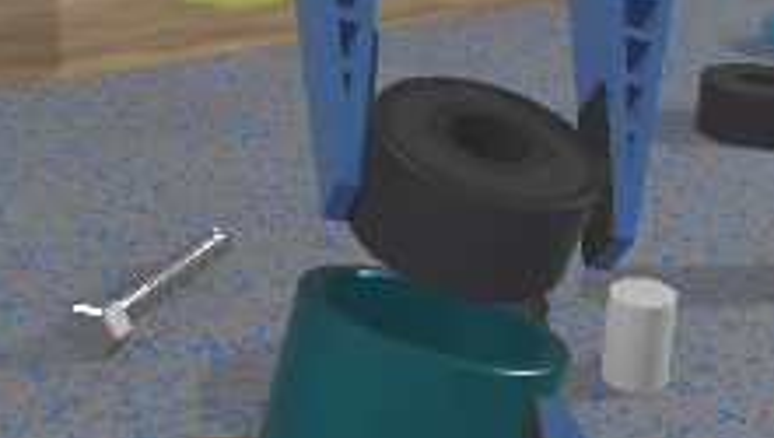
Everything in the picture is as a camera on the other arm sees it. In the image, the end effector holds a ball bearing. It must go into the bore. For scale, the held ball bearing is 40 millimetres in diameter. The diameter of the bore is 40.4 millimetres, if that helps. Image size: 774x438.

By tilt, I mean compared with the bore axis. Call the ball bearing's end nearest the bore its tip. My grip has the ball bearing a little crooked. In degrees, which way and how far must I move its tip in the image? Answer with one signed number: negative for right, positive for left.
-3°

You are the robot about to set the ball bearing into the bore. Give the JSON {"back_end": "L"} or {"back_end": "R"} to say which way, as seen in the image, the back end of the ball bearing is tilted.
{"back_end": "R"}

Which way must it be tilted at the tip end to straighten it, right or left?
right

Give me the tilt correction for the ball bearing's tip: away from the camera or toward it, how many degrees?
Toward the camera, 20°

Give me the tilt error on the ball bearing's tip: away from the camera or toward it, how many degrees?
Away from the camera, 20°
